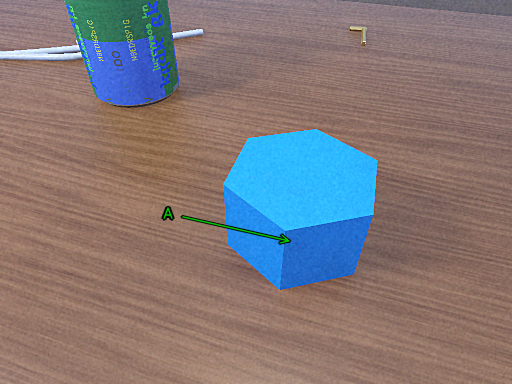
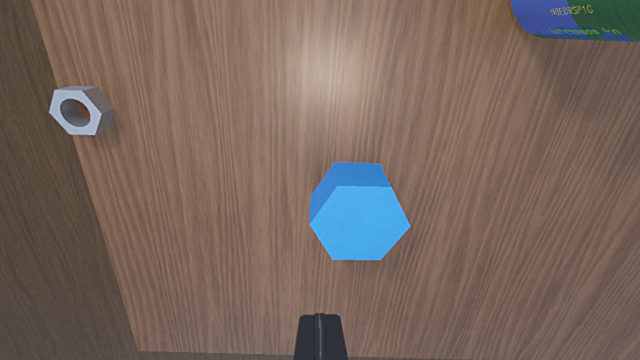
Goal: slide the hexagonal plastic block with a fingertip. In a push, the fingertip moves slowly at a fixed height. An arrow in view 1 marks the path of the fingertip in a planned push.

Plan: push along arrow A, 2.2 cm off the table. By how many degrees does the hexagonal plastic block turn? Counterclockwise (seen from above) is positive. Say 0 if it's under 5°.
31
